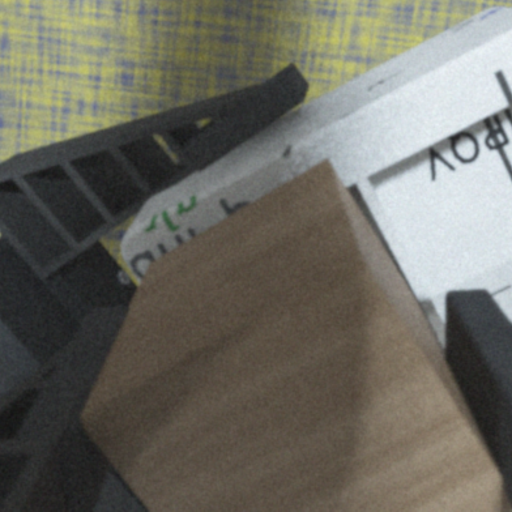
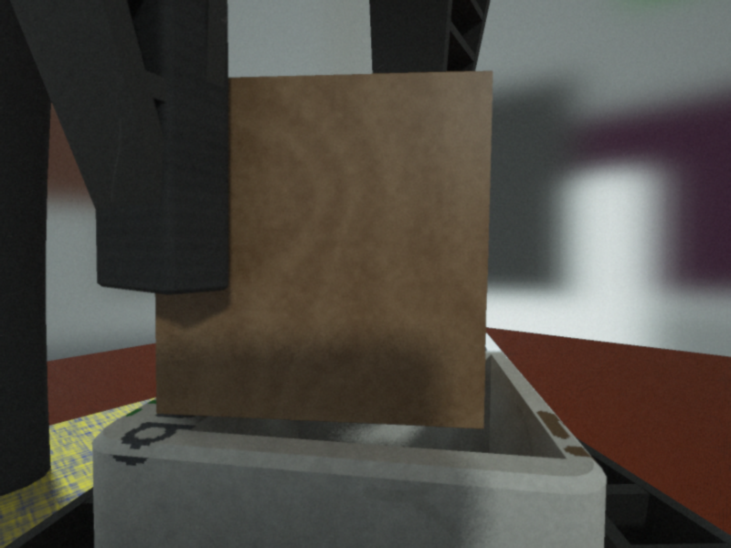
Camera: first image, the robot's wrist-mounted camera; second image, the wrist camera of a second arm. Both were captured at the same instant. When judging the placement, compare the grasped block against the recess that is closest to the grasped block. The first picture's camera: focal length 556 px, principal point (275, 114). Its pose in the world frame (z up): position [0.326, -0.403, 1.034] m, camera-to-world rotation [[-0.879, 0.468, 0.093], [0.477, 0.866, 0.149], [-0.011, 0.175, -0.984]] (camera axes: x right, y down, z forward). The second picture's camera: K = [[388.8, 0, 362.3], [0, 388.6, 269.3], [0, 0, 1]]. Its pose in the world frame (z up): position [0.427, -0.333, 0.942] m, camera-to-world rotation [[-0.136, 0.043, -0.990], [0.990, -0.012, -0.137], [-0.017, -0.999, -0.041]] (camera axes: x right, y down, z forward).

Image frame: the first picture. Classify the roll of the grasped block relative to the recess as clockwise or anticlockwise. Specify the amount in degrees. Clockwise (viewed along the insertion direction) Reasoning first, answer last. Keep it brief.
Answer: Across its leading end, its midline runs from (206, 341) to (380, 242)
Matched to the recess, that would run from (203, 336) to (383, 247)
So it's rolled about 3° anticlockwise
So: Anticlockwise, 3°
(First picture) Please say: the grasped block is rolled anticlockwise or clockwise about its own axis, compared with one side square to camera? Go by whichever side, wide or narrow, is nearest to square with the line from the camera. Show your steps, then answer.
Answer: Across its leading end, its midline runs from (206, 341) to (380, 242)
Square to the camera, that would run from (190, 299) to (393, 286)
So it's rolled about 28° anticlockwise
So: Anticlockwise
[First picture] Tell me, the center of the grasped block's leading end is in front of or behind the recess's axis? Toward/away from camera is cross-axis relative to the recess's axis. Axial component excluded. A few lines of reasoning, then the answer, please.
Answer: The first picture: leading end at (291, 293), recess at (308, 321)
The second picture: leading end at (338, 371), recess at (382, 381)
Let g be the gap along the axis, d the offset away from the first picture's camera, and s the offset to the right in the first picture
s ≈ -3.2 mm
In the first picture it looks -6.2 mm out along the axis: 0.53 g + 0.85 d + 0.02 s = -6.2
In the second picture it looks 1.7 mm out along the axis: 0.95 g - 0.15 d + 0.28 s = 1.7
Solving: g = 1.5 mm, d = -8.1 mm
So: In front
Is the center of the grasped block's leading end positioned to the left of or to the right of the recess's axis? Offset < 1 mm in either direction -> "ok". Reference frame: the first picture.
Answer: Left
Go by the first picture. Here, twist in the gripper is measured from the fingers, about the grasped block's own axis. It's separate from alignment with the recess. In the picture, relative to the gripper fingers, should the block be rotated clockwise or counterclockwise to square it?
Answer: It should be rotated clockwise.
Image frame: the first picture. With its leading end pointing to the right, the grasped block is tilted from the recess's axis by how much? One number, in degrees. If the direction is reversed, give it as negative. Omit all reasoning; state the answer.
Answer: 0
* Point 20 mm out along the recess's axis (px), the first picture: (313, 379)
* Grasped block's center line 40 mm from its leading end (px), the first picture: (300, 428)
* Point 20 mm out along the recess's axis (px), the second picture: (383, 277)
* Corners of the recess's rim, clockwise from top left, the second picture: (189, 430), (298, 346), (491, 354), (567, 459)
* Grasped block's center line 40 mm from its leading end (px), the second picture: (340, 164)
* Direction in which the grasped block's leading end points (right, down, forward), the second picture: [-0.01, 1.00, 0.04]
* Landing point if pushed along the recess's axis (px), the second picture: (338, 378)
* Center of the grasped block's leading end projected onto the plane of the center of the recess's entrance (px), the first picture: (291, 289)
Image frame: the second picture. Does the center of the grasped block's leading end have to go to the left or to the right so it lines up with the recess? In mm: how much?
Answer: Right, 8.6 mm
